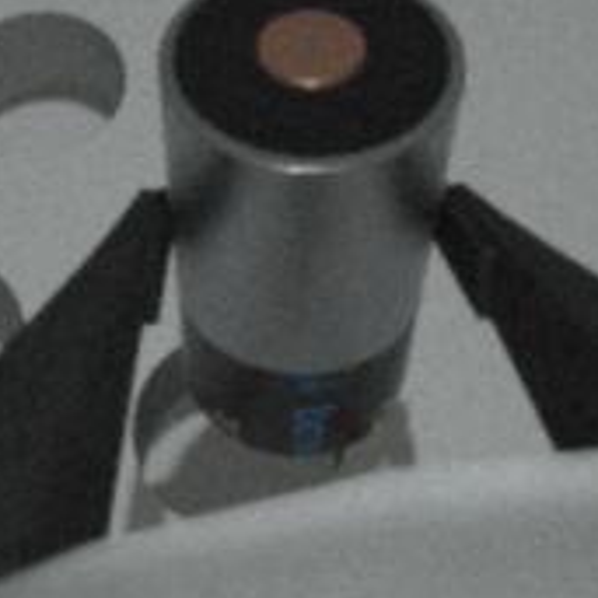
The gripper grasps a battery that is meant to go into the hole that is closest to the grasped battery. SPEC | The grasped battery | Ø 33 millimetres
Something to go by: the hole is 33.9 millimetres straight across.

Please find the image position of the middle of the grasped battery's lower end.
(293, 358)
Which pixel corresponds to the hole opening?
(238, 426)
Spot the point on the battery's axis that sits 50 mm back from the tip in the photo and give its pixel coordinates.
(306, 125)
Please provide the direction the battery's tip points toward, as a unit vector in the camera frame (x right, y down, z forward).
[0.04, 0.61, 0.79]
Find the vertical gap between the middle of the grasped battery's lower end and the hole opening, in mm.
14.0 mm
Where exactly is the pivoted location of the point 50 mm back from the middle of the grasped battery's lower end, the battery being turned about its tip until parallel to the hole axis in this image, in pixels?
(308, 189)
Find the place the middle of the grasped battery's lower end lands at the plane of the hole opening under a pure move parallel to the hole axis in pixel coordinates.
(290, 390)
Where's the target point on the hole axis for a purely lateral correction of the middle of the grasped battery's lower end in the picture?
(237, 396)
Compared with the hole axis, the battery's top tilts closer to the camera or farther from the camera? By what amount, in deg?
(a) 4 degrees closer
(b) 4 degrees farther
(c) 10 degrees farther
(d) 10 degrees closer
c
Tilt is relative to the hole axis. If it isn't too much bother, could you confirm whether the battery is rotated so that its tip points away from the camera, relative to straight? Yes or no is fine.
No
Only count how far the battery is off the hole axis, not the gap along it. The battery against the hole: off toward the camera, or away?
away
